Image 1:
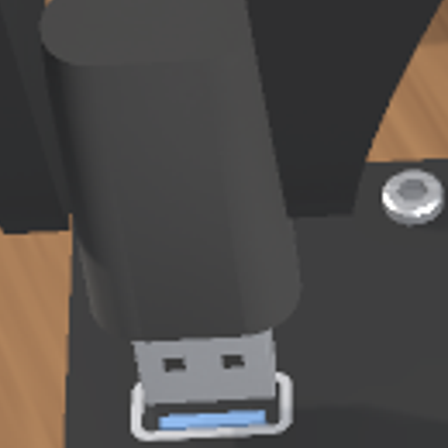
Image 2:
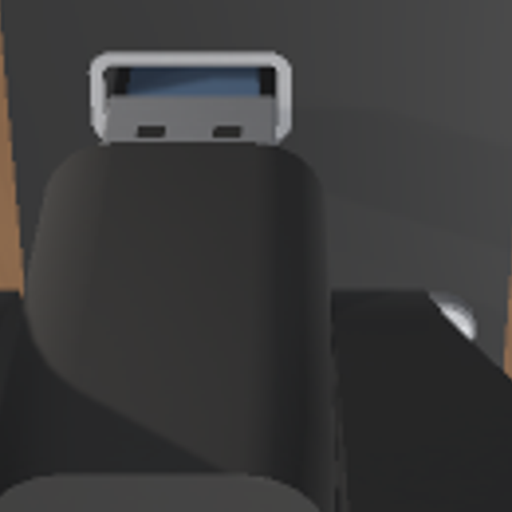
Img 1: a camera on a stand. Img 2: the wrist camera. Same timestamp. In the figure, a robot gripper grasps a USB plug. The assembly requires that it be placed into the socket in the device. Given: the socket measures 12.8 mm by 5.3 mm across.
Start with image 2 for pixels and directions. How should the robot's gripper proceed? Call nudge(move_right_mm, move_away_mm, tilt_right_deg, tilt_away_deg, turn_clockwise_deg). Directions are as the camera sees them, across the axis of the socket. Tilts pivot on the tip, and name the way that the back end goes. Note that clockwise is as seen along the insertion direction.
nudge(-0.3, -0.2, 0, 0, 0)
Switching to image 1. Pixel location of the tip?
(210, 383)
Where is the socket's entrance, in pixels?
(211, 406)
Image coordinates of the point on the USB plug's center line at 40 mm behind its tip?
(159, 79)
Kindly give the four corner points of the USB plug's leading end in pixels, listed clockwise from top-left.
(145, 368), (276, 360), (276, 398), (144, 406)
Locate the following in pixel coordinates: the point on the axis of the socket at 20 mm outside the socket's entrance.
(187, 263)
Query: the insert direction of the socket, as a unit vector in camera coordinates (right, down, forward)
[0.07, 0.60, 0.80]
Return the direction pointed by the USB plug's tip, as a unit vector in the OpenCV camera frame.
[0.07, 0.60, 0.80]
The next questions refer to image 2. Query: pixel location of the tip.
(193, 123)
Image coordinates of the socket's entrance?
(191, 97)
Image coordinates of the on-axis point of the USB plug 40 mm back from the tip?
(163, 464)
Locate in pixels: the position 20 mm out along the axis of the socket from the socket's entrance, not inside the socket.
(178, 237)
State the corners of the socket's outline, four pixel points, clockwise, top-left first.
(102, 65), (278, 65), (278, 129), (106, 129)
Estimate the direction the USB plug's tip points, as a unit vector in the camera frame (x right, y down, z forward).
[0.00, -0.56, 0.83]
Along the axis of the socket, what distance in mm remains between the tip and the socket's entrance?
3.6 mm
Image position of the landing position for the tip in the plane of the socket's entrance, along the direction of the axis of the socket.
(195, 100)
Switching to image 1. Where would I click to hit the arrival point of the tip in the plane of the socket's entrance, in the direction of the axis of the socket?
(214, 408)
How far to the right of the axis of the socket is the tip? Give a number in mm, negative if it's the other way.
0.3
